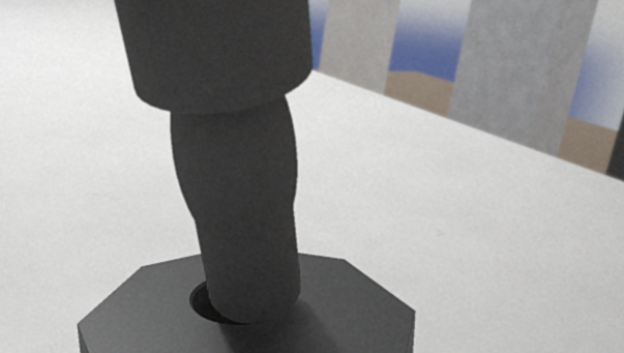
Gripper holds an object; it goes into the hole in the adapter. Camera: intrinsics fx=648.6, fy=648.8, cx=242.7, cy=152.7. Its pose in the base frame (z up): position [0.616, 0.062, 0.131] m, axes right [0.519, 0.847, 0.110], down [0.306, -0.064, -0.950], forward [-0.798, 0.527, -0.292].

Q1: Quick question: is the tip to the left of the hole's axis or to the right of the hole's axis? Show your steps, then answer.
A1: Tip at [255, 290], hole at [240, 297]
Gap along the axis ≈ 1.9 mm
Pushed straight in, it lands at [255, 301]
Its miss has a component of 14.9 px to the right
Scale that way ≈ 6.5 px/mm
Offset = 14.9 / 6.5 = 2.3 mm
Answer: Right
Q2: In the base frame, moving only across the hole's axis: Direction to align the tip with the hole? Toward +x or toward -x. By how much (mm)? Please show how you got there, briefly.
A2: Move to the right ≈ -2.3 mm, along [0.51, 0.85, 0.13]
Move away from the viewer ≈ 1.5 mm, along [-0.85, 0.52, 0.00]
x: -2.3 × 0.51 + 1.5 × -0.85 = -2.4 mm
Answer: 2.4 mm -x
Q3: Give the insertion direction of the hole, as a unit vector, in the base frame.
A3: [0.07, 0.11, -0.99]
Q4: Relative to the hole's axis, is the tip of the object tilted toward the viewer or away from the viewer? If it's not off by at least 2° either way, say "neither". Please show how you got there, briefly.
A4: If it were straight, the object would be seen about 61° from end-on
It's seen about 47° from end-on
Its back end leans 61 - 47 = 14° toward the viewer, so its tip points away from the viewer
Answer: Away
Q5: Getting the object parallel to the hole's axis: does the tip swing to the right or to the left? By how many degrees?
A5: 6° left
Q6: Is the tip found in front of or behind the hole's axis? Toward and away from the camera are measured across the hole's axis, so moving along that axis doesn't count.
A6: In front
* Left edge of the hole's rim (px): [192, 298]
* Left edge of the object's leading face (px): [211, 294]
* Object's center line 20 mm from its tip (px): [239, 181]
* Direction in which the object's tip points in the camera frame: [0.12, 0.85, 0.51]
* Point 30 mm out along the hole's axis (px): [235, 107]
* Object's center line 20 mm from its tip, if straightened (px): [253, 165]
